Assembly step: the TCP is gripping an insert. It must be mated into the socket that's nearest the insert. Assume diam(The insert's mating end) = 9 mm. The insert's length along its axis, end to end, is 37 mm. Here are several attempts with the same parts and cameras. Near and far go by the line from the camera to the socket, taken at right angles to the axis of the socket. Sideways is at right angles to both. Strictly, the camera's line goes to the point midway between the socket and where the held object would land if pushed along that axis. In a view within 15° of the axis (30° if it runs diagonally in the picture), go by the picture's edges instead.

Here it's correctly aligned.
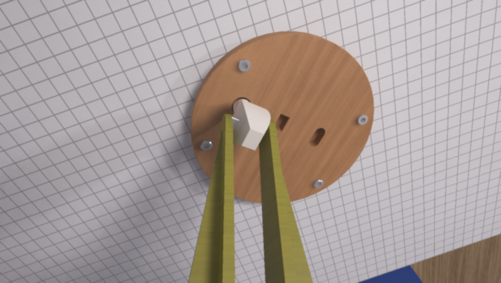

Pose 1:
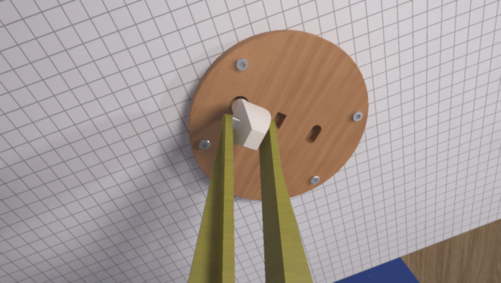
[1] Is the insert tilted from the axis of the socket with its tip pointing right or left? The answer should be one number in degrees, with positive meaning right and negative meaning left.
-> 0

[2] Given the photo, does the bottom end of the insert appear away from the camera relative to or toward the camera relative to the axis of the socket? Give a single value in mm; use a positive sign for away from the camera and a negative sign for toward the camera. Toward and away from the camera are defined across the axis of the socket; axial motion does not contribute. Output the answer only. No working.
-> 0.2

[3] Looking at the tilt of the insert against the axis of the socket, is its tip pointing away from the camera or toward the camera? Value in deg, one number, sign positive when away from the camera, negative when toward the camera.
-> 0

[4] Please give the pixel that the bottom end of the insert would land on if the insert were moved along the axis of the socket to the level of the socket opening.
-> [239, 105]

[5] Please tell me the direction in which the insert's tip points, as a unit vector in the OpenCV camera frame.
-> [-0.19, -0.48, 0.86]
